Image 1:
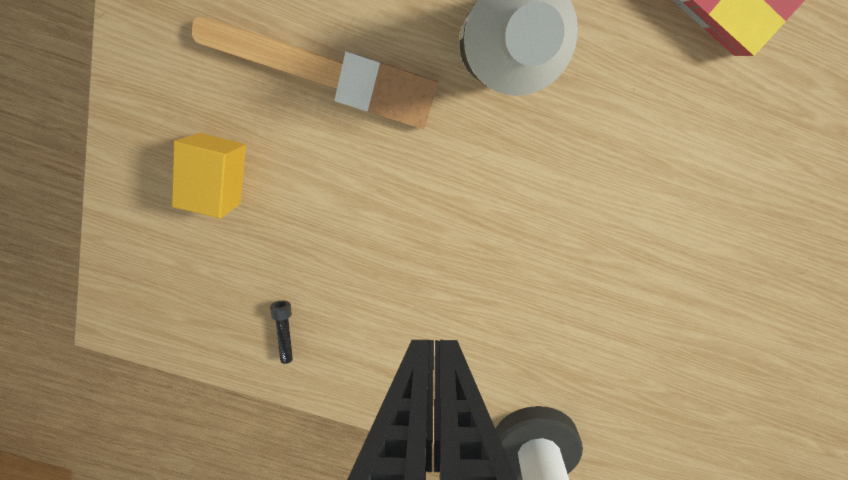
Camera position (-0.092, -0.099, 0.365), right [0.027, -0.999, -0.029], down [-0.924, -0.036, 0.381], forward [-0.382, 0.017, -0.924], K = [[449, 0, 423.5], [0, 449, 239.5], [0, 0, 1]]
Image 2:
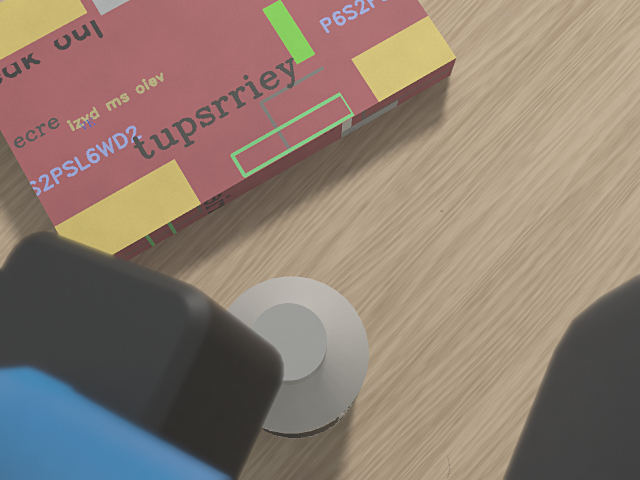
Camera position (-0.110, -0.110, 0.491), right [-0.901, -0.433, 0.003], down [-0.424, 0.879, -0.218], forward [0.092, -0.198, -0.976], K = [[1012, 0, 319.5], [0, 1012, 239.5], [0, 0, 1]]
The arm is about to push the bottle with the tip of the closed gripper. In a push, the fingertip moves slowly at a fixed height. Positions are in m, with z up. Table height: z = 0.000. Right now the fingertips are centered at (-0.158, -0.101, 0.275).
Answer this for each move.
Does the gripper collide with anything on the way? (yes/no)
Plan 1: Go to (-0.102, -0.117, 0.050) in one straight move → yes
